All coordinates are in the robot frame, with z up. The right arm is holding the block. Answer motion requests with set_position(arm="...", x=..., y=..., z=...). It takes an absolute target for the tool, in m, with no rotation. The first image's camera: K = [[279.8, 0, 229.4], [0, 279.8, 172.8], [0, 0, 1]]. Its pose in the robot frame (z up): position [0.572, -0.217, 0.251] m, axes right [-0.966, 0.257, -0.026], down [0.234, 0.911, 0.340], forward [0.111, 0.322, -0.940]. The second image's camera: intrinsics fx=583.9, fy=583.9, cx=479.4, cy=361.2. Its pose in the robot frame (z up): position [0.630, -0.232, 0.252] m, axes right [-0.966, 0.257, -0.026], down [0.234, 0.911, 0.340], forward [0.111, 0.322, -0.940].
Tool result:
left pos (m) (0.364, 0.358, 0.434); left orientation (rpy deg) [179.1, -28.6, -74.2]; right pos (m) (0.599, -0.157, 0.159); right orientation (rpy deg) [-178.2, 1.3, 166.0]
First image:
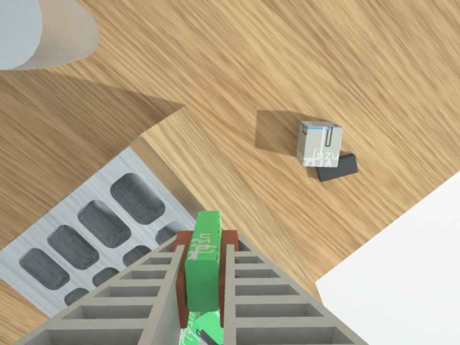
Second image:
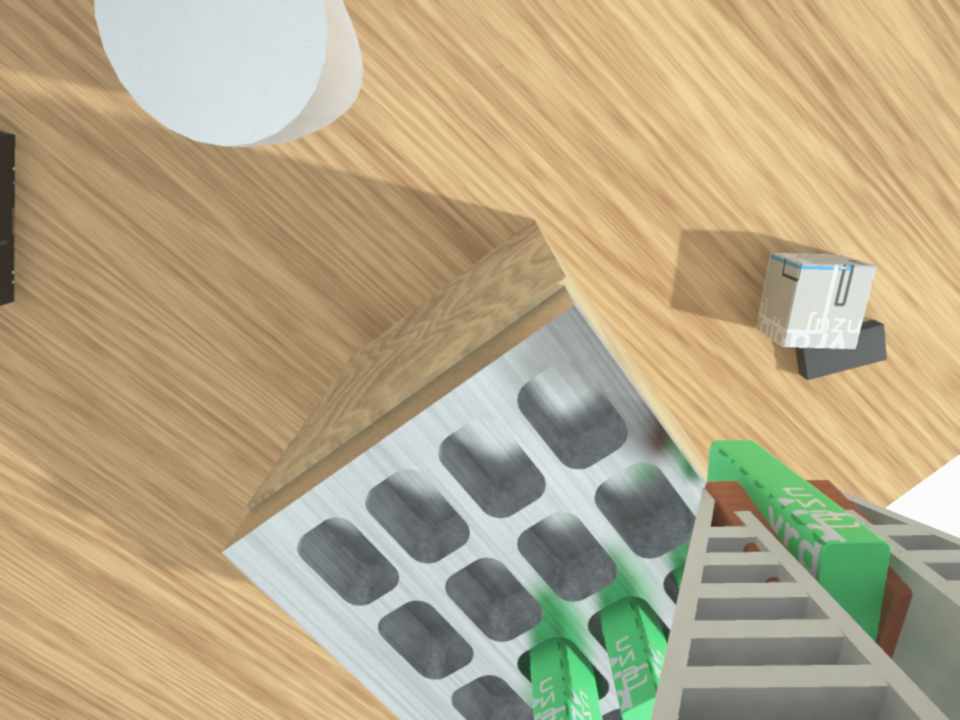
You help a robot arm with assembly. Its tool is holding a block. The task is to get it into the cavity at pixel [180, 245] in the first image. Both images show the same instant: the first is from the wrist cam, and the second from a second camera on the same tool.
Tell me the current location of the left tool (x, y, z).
(0.364, 0.358, 0.434)
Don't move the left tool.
set_position(arm="left", x=0.364, y=0.358, z=0.434)
